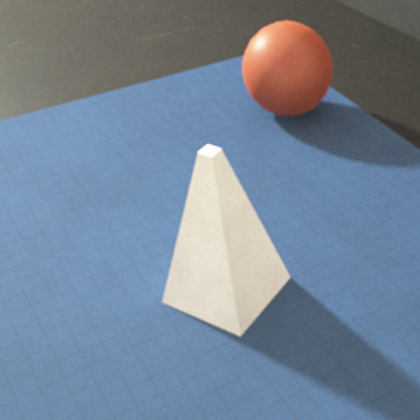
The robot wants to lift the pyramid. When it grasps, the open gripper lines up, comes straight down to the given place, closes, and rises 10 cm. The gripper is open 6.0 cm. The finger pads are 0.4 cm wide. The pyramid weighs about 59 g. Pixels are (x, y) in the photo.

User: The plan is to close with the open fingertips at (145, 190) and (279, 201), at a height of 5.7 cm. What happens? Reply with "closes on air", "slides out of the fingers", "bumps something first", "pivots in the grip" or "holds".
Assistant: holds
